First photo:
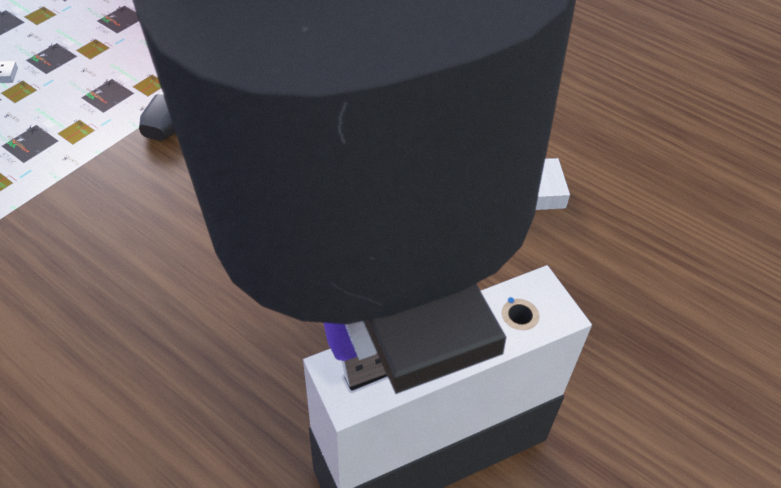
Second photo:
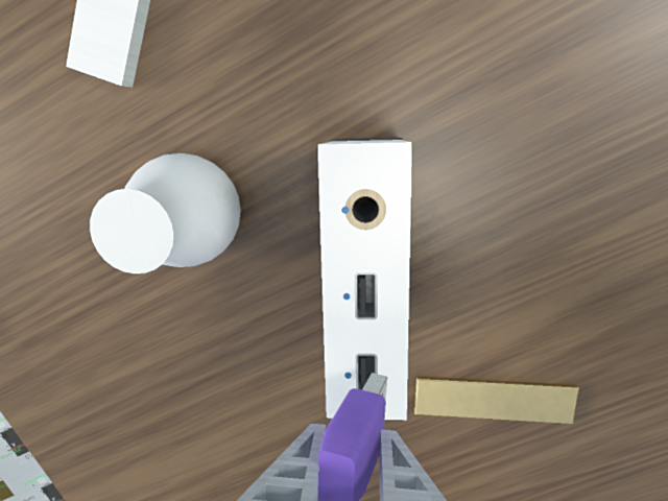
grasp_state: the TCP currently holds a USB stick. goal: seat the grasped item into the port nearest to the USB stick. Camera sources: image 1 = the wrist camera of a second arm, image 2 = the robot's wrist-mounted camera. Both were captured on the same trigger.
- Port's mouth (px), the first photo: [368, 375]
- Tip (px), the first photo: [368, 374]
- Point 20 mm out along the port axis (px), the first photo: [369, 335]
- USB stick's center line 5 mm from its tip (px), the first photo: [366, 360]
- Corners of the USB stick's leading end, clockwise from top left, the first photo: [344, 376], [387, 360], [393, 372], [349, 387]
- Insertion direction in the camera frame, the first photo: [-0.03, 0.63, 0.78]
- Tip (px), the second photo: [378, 393]
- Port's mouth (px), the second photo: [366, 375]
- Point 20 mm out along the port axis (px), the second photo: [365, 416]
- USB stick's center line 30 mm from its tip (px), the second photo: [342, 467]
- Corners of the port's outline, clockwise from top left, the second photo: [357, 355], [375, 355], [375, 395], [358, 394]
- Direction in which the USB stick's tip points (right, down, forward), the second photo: [0.35, -0.26, 0.90]
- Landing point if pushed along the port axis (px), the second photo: [378, 380]
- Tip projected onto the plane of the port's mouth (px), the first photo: [368, 387]
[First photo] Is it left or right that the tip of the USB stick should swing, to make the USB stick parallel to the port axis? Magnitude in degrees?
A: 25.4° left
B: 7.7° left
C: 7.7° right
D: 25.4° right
B
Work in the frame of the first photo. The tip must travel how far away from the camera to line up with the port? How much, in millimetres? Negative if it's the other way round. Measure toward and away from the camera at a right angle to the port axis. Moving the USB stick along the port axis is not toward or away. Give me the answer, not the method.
4
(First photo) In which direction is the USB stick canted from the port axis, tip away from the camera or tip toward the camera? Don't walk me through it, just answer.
Toward
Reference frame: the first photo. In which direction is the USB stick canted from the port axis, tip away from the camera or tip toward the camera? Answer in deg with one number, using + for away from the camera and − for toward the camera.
-13.6
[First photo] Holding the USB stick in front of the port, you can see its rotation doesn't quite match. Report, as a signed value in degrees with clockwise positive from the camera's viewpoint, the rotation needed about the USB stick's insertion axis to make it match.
-3.9 degrees
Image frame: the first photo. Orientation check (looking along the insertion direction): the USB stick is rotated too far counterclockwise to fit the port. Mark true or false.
False
